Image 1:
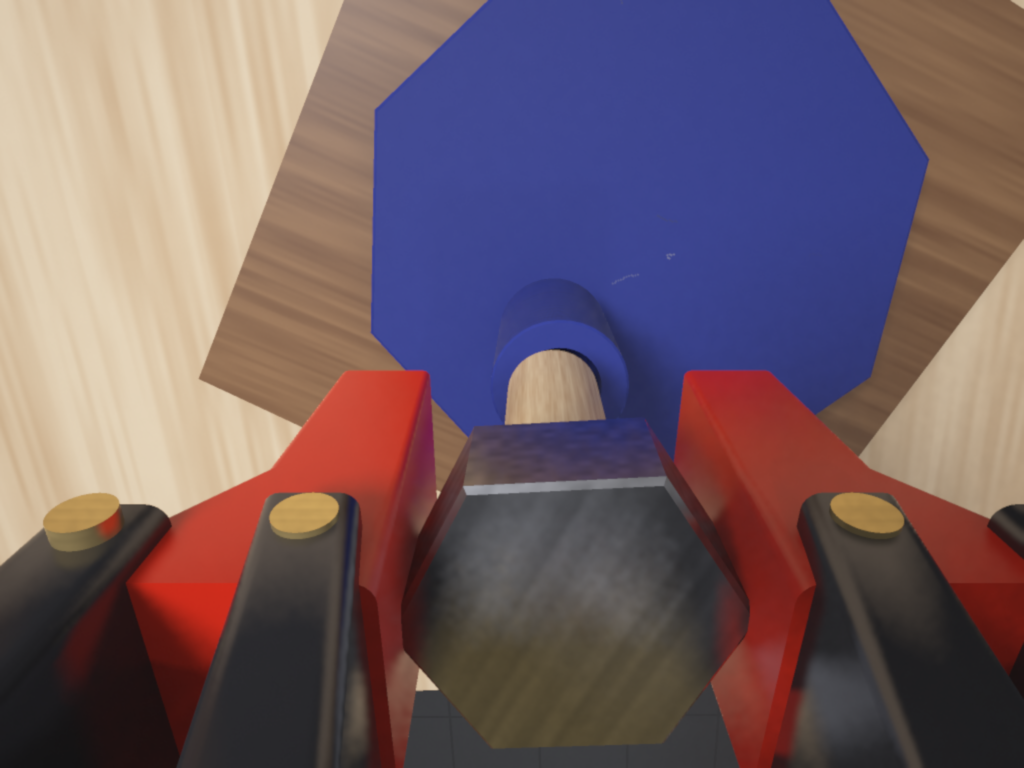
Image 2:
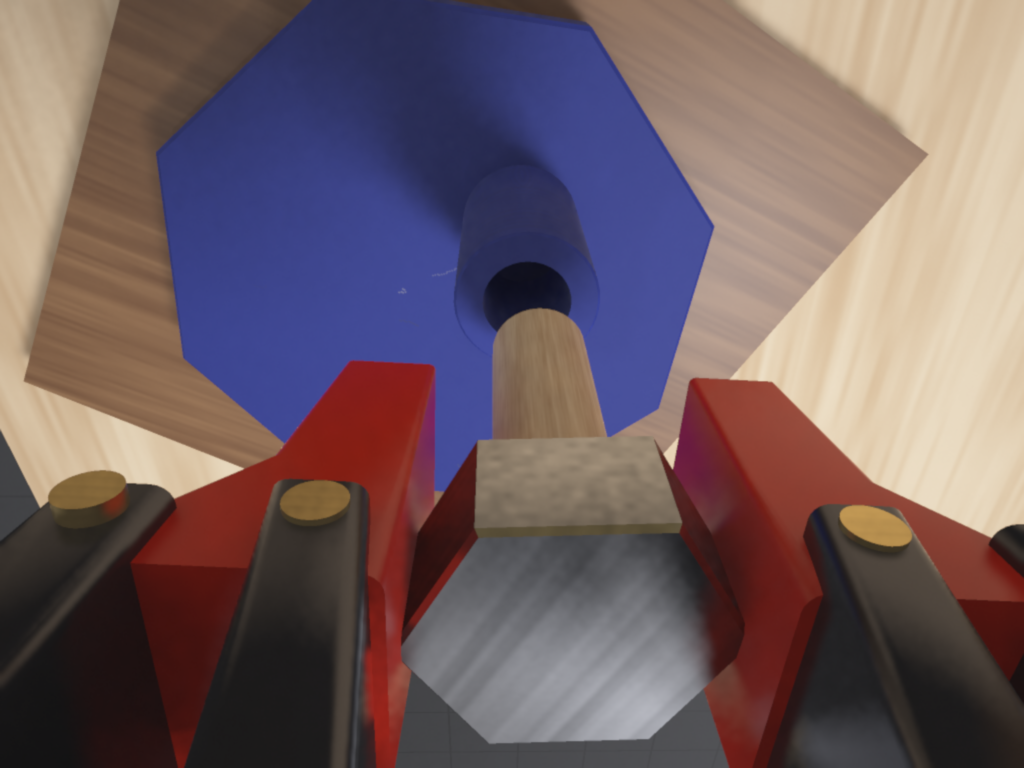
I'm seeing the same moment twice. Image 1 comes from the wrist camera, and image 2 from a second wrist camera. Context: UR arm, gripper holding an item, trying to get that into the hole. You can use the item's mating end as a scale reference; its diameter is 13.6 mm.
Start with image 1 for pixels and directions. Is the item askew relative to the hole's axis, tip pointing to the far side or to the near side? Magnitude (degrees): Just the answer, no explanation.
2° to the near side
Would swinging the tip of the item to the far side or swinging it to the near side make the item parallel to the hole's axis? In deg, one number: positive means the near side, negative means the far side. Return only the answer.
-2
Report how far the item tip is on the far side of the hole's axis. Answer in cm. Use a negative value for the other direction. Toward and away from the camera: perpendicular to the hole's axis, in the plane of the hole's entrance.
-0.29
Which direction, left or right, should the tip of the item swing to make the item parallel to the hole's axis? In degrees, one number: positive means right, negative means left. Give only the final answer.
0
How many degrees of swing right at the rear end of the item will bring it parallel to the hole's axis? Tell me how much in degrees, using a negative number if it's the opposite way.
0
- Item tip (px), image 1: [552, 392]
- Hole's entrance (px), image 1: [559, 388]
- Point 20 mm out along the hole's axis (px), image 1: [565, 435]
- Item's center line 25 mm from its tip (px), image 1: [558, 470]
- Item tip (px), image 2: [538, 350]
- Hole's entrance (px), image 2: [527, 303]
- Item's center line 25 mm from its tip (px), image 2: [550, 452]
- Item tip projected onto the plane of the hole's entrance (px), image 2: [535, 319]
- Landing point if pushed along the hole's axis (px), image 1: [550, 372]
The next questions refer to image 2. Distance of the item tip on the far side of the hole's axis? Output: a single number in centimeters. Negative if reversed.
+0.30
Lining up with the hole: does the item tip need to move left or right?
Left
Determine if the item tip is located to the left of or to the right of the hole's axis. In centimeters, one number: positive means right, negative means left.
+0.11
